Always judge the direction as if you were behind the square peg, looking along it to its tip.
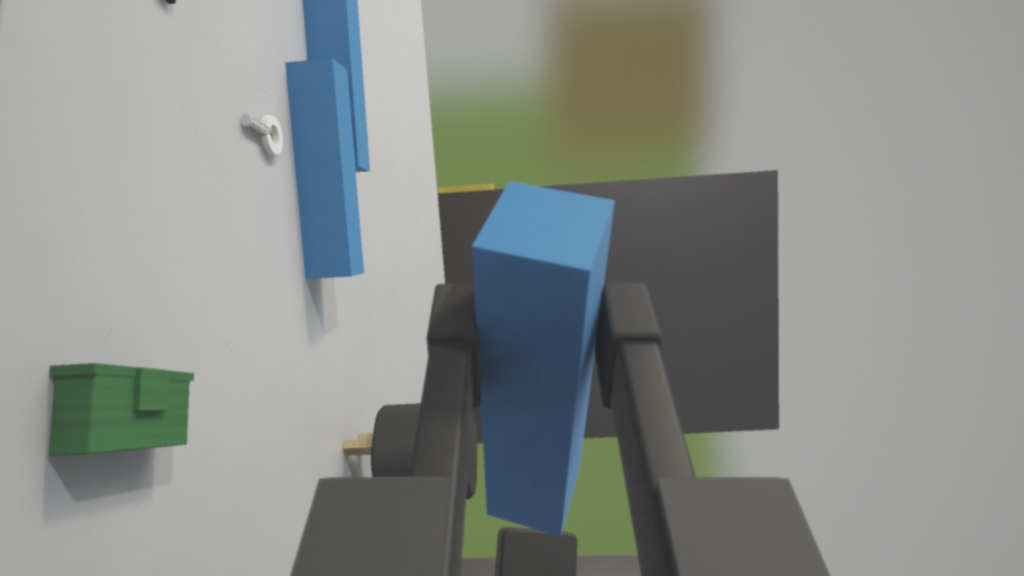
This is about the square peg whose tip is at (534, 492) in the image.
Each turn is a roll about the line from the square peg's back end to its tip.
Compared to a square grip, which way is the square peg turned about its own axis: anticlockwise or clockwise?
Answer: Clockwise
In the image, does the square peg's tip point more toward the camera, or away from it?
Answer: Away
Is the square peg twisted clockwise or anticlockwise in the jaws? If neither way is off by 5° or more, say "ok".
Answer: Clockwise
